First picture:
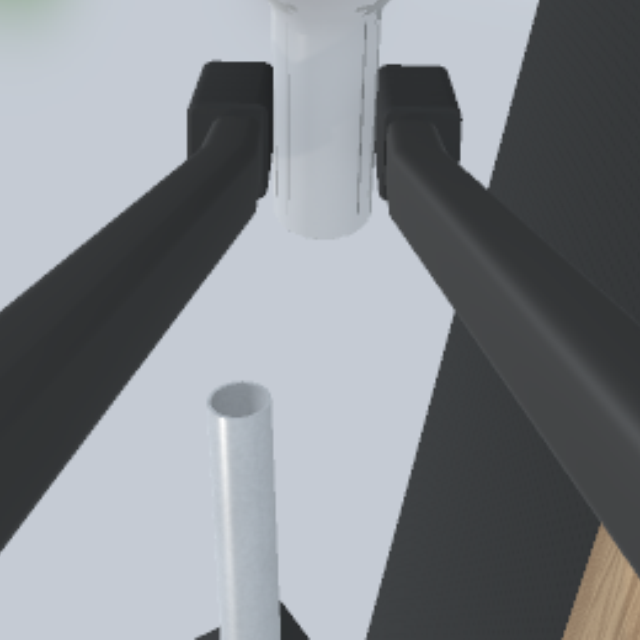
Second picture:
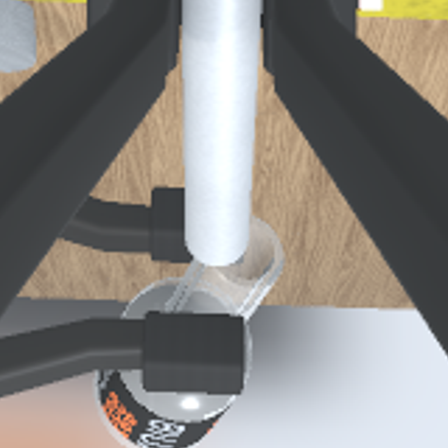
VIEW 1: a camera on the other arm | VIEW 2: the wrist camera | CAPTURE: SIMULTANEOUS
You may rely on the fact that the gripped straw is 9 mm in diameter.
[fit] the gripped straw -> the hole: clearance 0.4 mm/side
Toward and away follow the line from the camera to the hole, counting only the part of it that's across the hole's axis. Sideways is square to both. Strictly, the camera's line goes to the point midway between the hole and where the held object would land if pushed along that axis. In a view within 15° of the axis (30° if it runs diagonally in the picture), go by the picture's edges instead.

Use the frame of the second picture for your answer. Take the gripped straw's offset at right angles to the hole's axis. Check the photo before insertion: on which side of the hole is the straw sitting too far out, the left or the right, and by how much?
The left, 4.7 mm
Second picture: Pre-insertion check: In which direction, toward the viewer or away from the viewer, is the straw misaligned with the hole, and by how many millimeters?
Toward the viewer, 15.1 mm
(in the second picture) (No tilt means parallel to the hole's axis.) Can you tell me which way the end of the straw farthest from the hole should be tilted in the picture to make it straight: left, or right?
Right
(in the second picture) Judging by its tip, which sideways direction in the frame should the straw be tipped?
Left
